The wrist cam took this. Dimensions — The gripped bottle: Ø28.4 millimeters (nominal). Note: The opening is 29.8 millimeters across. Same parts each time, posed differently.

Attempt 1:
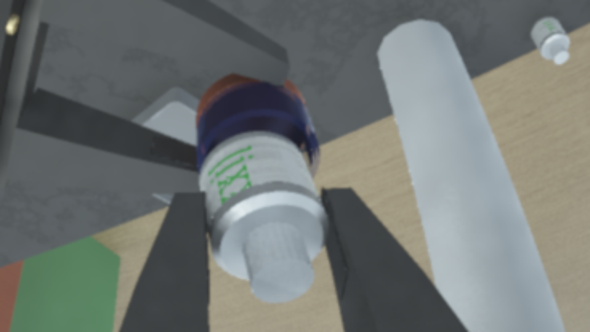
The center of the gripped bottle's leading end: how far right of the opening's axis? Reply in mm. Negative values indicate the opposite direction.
-2.6
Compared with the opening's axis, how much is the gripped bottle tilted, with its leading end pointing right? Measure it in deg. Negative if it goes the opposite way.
-4
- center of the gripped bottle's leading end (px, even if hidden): [251, 171]
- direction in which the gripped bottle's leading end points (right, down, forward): [-0.10, -0.46, 0.88]
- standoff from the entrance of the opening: 4.2 mm

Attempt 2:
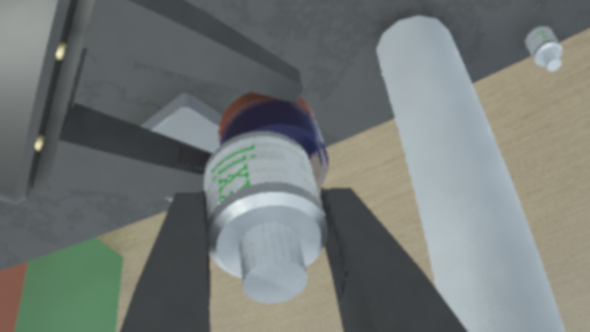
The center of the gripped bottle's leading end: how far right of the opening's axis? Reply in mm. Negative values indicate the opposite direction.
-5.4
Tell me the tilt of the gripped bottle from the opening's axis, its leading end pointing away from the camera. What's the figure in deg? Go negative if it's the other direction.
0
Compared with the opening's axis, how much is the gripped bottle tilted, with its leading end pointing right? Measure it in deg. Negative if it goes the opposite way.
0
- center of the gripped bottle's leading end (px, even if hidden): [257, 171]
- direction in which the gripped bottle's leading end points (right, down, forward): [-0.02, -0.47, 0.88]
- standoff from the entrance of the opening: 22.1 mm

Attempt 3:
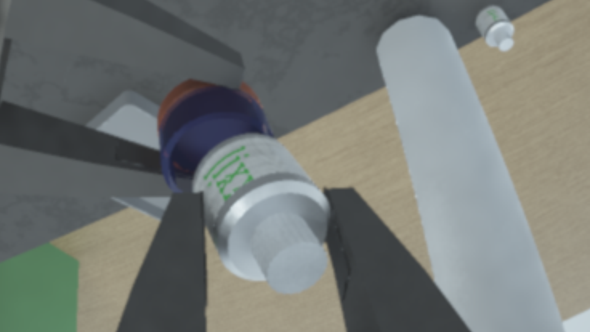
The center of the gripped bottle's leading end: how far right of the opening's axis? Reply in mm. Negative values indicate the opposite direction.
4.7
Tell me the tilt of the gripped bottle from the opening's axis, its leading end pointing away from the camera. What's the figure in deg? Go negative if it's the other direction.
6
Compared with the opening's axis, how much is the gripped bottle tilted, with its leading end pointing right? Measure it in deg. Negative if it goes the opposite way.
-8
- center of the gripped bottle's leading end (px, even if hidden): [242, 178]
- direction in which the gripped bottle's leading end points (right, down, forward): [-0.23, -0.34, 0.91]
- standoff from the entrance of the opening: 12.7 mm

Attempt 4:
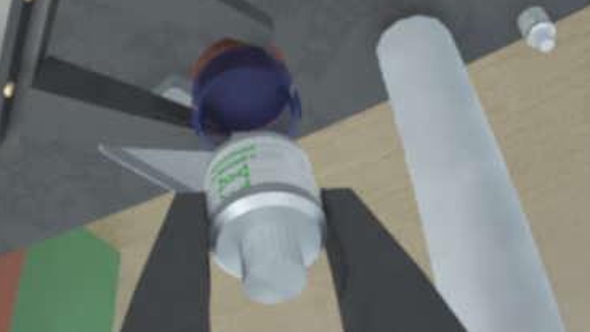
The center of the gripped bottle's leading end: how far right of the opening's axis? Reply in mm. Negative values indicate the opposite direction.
0.0
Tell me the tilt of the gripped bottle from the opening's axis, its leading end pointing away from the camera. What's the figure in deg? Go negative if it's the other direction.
0
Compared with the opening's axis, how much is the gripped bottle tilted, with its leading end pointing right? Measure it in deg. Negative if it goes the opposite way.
0
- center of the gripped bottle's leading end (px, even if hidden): [257, 171]
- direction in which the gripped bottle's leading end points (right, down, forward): [-0.02, -0.47, 0.88]
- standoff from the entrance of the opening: 28.4 mm

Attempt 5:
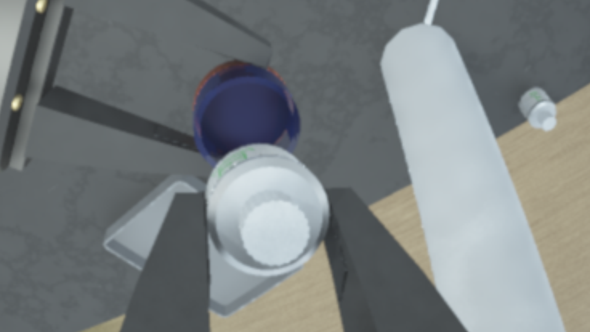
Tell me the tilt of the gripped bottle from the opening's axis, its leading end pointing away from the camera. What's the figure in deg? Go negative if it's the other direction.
15
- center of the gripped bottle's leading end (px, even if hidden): [258, 194]
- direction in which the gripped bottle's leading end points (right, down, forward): [0.00, -0.01, 1.00]
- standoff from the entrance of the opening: 31.0 mm

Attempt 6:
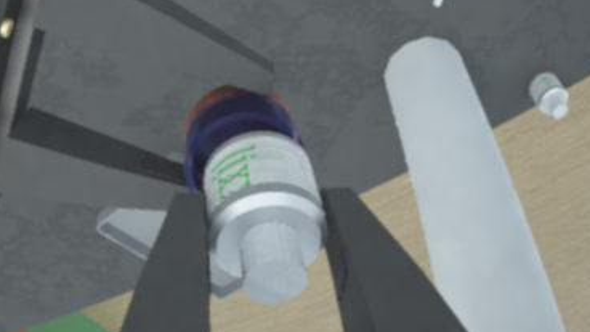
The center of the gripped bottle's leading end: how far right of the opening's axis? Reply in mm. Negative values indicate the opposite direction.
2.7
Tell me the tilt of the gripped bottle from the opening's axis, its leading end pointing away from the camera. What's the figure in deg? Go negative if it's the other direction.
-8
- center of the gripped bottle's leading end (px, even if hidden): [257, 171]
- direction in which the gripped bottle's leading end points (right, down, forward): [-0.02, -0.47, 0.88]
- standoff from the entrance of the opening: 3.7 mm

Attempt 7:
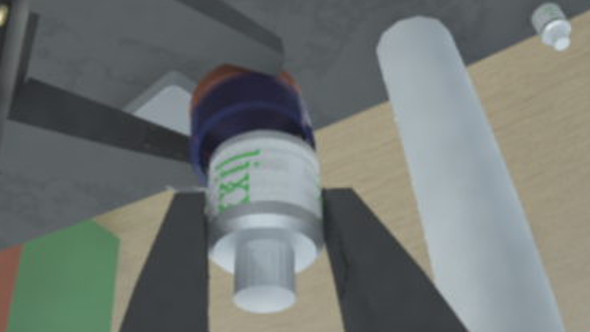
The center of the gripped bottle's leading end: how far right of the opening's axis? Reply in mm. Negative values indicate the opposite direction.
2.4
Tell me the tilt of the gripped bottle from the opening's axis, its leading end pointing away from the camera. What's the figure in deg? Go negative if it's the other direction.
-12
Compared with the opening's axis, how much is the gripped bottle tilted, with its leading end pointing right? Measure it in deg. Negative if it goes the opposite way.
7
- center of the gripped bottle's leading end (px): [264, 161]
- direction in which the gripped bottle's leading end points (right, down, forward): [0.06, -0.68, 0.73]
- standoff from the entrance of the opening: 3.1 mm

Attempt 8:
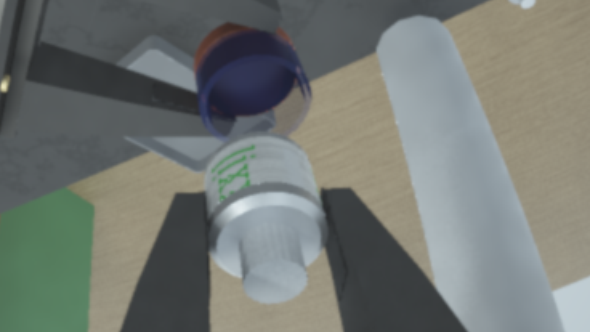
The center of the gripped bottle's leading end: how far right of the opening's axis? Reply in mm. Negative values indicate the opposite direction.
-4.6
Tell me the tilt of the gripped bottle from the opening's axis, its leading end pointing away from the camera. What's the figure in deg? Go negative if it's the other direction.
6
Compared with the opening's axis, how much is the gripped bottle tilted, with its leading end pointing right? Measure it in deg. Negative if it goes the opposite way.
2
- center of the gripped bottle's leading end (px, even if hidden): [257, 171]
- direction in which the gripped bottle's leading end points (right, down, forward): [-0.02, -0.47, 0.88]
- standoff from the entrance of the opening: 25.2 mm
